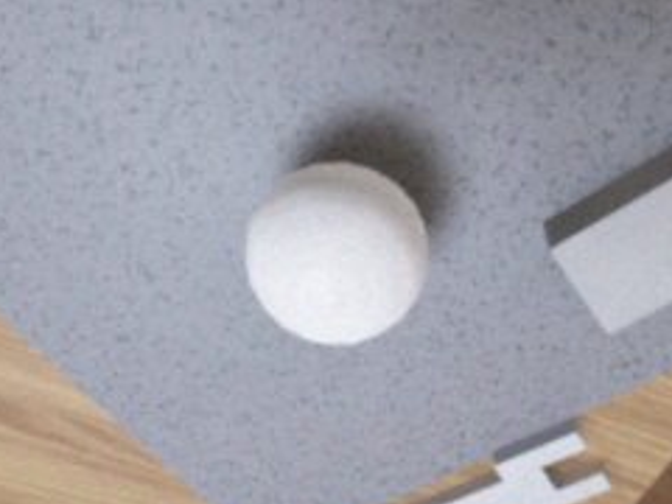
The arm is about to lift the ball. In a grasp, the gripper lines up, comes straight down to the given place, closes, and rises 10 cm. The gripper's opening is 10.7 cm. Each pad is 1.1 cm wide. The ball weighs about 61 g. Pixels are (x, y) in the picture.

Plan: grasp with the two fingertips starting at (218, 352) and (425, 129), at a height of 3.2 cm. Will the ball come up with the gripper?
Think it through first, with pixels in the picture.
Way in: clear.
The fingers overlap it by 2.6 cm from their tips.
Width at the pads: 5.6 cm
Once gripped, the pads press on it about 15° from head-on.
Weight: about 61 g
Center of mass: (338, 253), 0.8 cm horizontally from the middle of where it's gripped
The pads can hold that.
Answer: Yes
